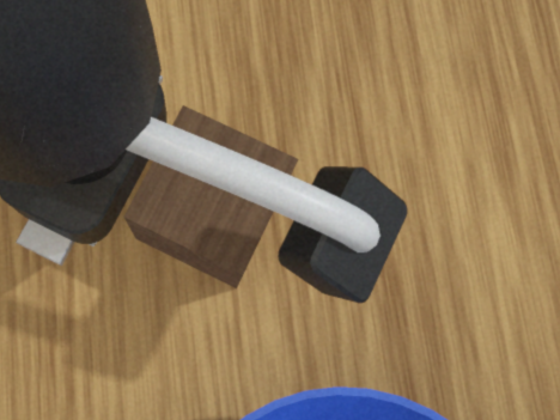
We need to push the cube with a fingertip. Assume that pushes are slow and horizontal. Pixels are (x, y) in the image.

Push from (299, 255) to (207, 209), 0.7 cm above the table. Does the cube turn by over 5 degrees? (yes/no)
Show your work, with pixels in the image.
In the image, it goes mostly left.
The center of mass is at (211, 201). Projected to the push's height, it's at (210, 211).
The push's line passes through the center of mass.
Pushing left, through the center of mass, slides it with almost no turn.
Answer: no
